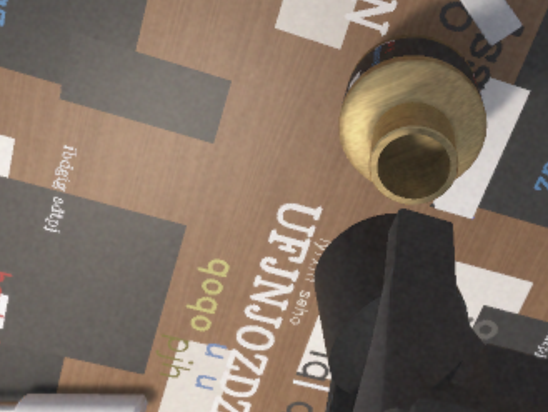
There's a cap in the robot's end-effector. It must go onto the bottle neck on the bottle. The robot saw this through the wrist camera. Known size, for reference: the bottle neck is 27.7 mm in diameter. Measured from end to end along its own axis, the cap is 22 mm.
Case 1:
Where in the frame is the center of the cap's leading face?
(376, 263)
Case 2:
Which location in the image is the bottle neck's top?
(413, 167)
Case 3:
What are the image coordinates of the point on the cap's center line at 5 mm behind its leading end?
(381, 279)
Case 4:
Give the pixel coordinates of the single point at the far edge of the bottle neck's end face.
(412, 204)
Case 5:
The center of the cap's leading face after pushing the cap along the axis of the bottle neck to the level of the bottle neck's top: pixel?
(381, 200)
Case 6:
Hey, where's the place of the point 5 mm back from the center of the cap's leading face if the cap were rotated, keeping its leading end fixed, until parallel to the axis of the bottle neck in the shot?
(375, 279)
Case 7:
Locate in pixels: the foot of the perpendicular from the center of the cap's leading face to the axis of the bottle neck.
(414, 225)
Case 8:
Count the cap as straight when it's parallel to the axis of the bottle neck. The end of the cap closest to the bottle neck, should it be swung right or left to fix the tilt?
It should be swung right.
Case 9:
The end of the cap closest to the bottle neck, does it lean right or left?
It leans left.
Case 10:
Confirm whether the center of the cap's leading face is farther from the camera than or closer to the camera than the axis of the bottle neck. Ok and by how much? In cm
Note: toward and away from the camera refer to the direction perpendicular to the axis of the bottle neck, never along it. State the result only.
farther, 1.19 cm
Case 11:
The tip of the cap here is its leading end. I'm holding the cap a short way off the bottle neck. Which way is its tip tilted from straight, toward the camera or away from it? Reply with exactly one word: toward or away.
toward
